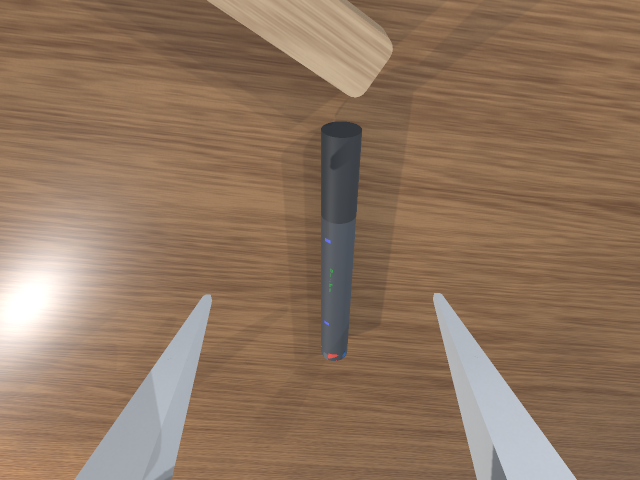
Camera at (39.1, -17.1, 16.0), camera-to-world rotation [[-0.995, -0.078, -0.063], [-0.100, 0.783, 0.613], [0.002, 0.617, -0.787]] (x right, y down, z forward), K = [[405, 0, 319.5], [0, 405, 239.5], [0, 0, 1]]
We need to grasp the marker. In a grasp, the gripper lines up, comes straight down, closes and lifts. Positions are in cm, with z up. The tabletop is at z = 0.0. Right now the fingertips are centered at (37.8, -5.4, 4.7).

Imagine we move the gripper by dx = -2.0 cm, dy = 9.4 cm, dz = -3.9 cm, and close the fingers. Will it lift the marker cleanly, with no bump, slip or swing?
No
